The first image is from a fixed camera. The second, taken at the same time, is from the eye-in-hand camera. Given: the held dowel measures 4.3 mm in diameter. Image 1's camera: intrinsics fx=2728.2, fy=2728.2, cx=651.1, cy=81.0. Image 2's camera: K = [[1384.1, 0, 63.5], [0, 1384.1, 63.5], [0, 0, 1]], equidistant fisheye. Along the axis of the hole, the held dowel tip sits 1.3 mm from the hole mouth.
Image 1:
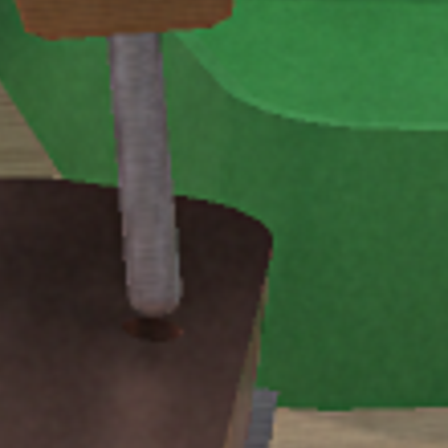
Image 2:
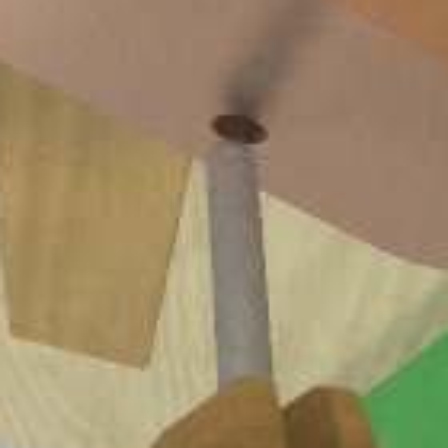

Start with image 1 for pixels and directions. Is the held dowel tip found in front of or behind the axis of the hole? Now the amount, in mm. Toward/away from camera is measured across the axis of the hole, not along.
In front, 0.5 mm

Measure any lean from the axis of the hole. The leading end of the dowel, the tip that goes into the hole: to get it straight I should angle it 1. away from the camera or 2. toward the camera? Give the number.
1

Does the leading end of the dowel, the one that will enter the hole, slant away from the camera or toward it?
toward

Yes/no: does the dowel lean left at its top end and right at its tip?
yes

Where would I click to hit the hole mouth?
(152, 329)

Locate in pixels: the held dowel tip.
(156, 317)

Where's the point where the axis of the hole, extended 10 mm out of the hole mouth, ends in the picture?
(166, 215)

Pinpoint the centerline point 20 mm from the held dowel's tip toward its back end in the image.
(136, 75)

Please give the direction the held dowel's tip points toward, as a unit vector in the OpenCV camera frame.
[0.06, 0.99, 0.12]

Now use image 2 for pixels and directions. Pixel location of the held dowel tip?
(229, 142)

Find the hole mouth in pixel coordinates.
(238, 129)

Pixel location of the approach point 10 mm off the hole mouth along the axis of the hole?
(213, 237)

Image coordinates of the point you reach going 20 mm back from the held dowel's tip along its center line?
(244, 366)

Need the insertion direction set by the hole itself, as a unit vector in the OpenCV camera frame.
[0.26, -0.85, 0.46]

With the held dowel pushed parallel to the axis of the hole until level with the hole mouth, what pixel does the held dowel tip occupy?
(232, 128)

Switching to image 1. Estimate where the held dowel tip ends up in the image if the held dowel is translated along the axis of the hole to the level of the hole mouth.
(154, 331)

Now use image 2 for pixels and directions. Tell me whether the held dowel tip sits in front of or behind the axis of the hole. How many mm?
0.0 mm
